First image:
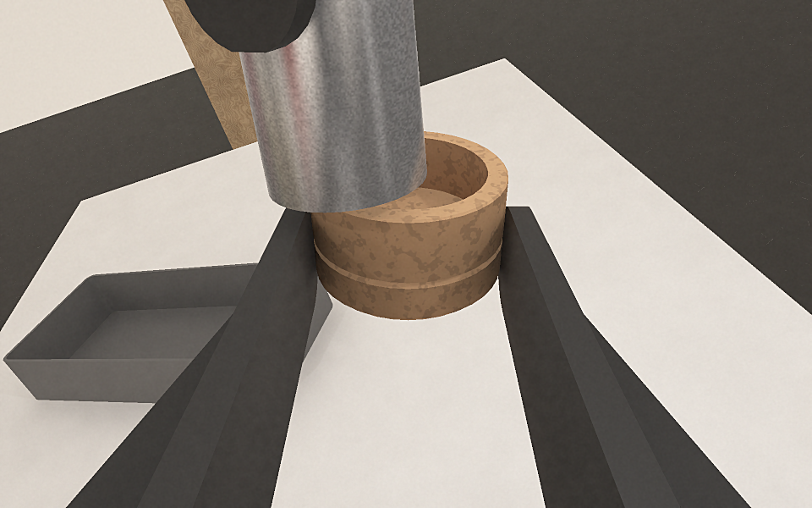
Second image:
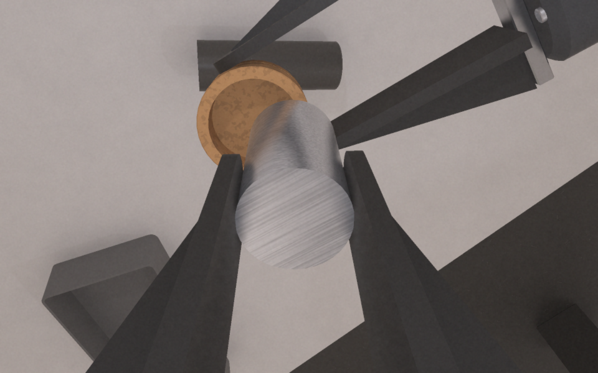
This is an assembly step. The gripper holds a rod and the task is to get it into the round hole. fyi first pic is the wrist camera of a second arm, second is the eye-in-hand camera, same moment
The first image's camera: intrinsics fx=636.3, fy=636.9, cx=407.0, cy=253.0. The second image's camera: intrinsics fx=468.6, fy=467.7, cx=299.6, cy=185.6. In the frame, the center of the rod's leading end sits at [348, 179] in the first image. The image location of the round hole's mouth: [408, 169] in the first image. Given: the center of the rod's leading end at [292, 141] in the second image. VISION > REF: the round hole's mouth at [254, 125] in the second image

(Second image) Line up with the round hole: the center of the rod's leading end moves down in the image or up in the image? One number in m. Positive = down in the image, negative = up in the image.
-0.0054
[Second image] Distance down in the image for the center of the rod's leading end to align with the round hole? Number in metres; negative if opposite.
-0.0054
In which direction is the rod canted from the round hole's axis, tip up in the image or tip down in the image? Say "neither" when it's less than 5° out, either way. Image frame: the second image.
up
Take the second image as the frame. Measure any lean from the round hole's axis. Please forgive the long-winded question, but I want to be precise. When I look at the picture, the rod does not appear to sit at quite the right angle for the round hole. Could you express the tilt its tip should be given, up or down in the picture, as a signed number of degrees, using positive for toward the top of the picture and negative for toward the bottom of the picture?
-8°
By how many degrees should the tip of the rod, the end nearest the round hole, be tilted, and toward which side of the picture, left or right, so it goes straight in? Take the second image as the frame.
2° to the left
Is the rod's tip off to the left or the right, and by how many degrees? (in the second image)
The right, 2°
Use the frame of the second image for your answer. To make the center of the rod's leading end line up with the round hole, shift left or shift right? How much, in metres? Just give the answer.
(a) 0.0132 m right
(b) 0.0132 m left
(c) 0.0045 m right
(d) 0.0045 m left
b
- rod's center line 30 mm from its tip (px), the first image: [323, 13]
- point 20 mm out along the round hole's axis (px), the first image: [408, 72]
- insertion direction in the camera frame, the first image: [0.00, 0.83, 0.56]
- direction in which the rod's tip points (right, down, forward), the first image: [0.09, 0.88, 0.47]
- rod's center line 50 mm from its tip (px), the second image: [294, 214]
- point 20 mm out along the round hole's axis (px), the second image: [253, 139]
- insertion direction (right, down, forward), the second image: [-0.06, -0.35, 0.93]
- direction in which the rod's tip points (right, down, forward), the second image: [-0.03, -0.47, 0.88]
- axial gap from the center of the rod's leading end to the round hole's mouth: 0.0022 m
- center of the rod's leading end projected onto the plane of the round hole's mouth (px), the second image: [292, 139]
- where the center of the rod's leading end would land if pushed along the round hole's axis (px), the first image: [348, 189]
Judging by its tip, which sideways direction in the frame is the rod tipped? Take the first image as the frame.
Right
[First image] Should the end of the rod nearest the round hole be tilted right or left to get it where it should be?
left
